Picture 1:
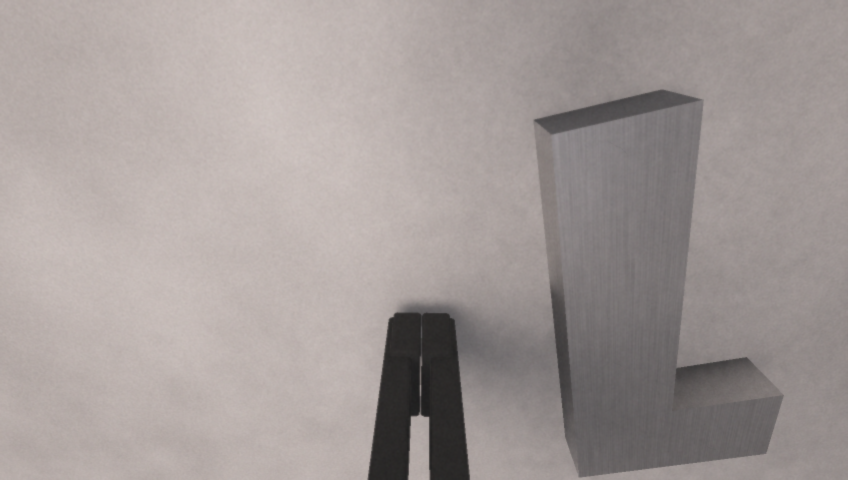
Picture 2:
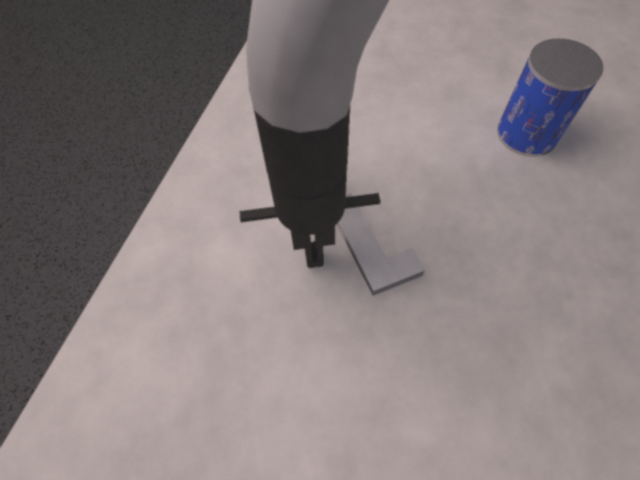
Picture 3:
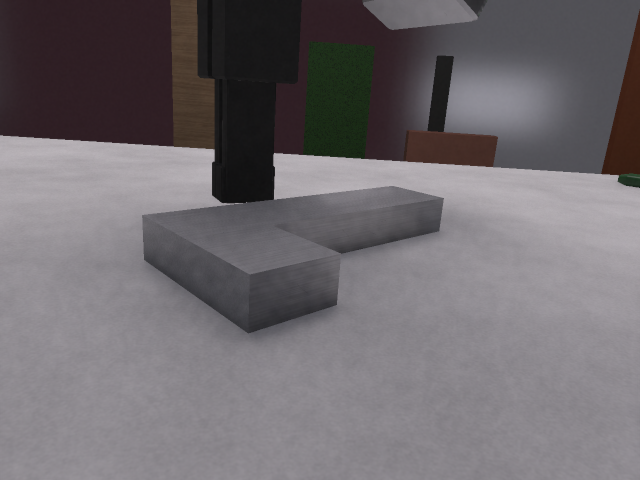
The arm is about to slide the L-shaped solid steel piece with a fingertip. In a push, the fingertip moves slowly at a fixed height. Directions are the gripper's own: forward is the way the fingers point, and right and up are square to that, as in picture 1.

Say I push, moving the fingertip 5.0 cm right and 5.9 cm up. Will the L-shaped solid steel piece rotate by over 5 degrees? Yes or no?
Yes

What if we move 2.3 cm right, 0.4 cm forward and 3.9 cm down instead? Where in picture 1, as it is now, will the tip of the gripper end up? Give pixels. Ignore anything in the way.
(484, 419)

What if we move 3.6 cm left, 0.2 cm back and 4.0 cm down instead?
(315, 435)
